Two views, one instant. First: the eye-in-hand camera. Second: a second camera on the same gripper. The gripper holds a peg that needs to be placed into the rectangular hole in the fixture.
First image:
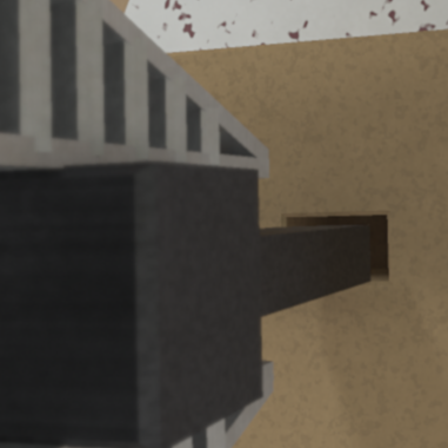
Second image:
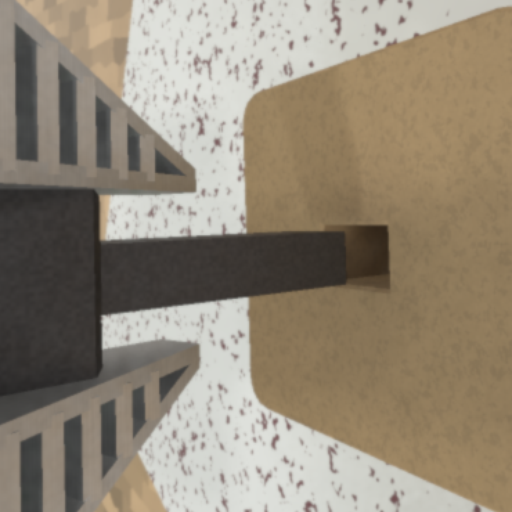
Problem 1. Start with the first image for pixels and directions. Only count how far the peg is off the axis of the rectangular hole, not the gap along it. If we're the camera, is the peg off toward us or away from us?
toward us

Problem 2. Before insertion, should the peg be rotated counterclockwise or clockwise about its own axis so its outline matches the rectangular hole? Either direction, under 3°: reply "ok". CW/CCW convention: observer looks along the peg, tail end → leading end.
ok

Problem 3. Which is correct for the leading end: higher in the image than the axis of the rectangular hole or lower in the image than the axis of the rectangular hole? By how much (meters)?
0.000 m

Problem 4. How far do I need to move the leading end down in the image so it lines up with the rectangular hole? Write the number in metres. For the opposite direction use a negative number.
0.000

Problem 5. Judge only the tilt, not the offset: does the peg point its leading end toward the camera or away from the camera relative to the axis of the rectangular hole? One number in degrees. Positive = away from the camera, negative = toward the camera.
-1
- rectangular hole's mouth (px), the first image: (335, 248)
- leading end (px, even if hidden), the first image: (323, 253)
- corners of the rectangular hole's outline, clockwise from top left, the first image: (284, 217), (386, 214), (387, 281), (285, 281)
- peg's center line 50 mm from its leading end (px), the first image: (60, 301)
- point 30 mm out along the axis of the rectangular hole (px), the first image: (234, 264)
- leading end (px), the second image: (319, 255)
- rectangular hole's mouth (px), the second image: (352, 255)
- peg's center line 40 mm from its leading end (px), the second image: (47, 278)
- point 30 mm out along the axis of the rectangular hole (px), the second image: (180, 271)
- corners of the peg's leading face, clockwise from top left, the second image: (295, 234), (345, 235), (346, 279), (296, 274)
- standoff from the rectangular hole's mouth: 0.006 m
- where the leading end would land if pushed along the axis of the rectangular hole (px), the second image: (349, 253)
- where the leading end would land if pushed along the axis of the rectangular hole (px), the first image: (340, 250)
